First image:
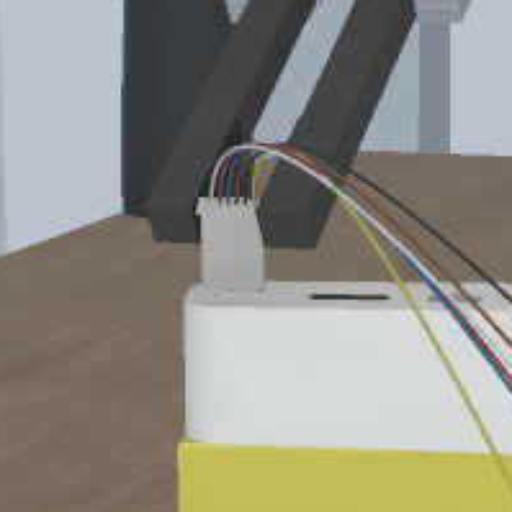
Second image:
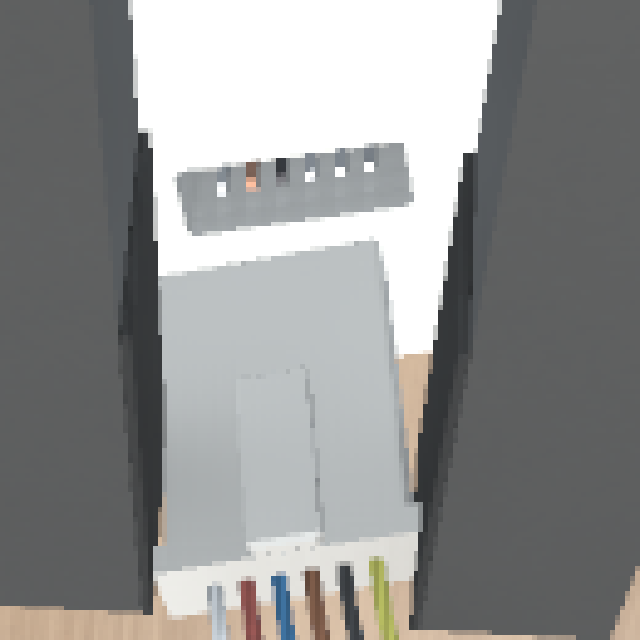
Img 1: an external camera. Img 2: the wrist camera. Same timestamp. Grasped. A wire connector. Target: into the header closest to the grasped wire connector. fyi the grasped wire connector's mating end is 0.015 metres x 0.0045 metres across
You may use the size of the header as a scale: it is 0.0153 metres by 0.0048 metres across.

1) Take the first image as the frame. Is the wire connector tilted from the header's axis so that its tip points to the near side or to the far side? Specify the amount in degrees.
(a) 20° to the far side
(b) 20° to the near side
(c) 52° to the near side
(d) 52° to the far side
a
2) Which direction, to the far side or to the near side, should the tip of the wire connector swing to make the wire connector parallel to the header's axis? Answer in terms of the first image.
near side
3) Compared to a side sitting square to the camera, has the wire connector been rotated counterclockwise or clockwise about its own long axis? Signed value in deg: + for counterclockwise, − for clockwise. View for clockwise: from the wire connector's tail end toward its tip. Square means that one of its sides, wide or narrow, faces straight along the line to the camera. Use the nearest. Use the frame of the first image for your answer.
-7
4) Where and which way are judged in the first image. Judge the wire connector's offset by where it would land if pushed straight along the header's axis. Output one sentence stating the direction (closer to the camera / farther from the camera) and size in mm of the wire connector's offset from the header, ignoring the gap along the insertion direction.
The wire connector is 4.1 mm closer to the camera.
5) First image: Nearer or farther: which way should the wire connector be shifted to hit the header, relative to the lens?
Farther
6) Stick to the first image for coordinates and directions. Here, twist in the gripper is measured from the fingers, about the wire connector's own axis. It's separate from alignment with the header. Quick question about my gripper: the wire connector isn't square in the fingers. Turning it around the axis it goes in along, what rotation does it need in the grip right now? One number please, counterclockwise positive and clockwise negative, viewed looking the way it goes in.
-13°
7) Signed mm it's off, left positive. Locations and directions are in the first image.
2.8 mm
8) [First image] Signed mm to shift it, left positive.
-2.8 mm
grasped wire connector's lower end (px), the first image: (234, 286)
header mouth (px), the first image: (246, 296)
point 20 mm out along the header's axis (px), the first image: (245, 218)
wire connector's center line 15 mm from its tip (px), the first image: (233, 234)
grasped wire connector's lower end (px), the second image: (271, 277)
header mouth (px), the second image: (294, 188)
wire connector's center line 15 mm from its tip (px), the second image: (285, 457)
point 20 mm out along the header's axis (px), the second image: (282, 345)
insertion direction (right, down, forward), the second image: [0.00, -0.57, 0.82]
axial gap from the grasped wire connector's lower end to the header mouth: 3.4 mm
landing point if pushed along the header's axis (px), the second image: (273, 251)
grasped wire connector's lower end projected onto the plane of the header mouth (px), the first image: (234, 299)
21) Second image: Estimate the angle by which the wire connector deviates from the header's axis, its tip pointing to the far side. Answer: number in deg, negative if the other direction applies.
-19
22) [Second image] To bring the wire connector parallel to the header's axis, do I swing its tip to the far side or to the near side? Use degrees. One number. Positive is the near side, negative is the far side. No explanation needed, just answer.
-19
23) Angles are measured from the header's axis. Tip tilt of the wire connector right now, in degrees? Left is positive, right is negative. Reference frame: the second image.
+7°
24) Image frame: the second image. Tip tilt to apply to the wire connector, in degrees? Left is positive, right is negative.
-7°
